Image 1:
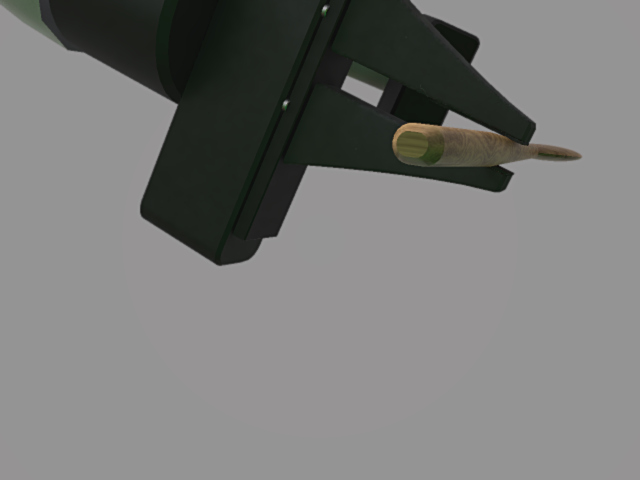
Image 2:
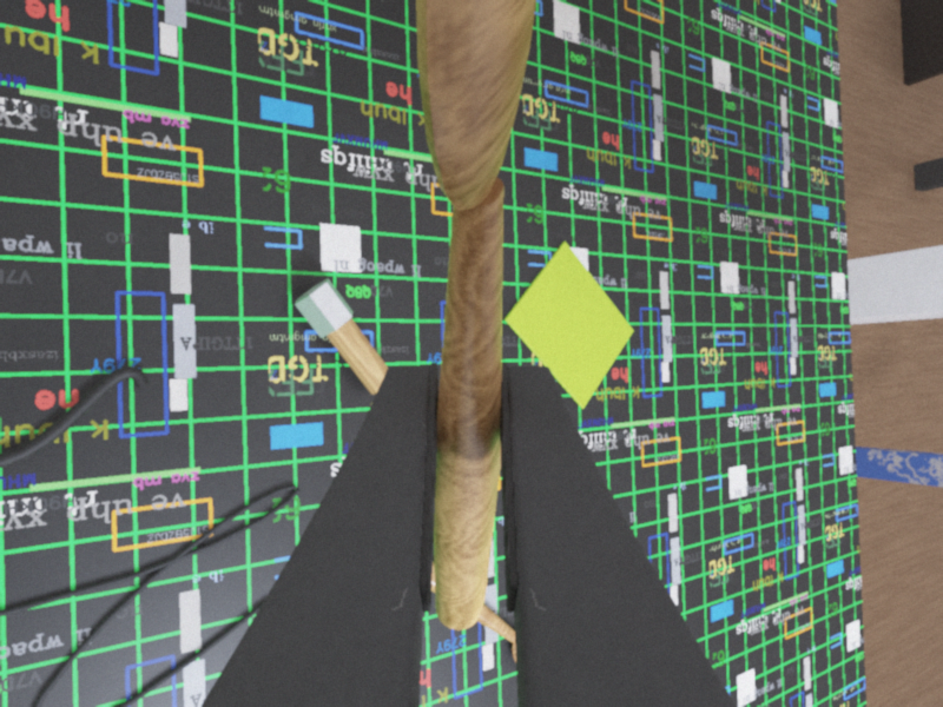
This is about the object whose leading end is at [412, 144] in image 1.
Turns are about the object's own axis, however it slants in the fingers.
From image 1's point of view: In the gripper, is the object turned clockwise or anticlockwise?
anticlockwise
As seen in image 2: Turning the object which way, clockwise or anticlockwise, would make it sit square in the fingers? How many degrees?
anticlockwise, 18 degrees
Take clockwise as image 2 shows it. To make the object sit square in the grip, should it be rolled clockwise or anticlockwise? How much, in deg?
anticlockwise, 18 degrees
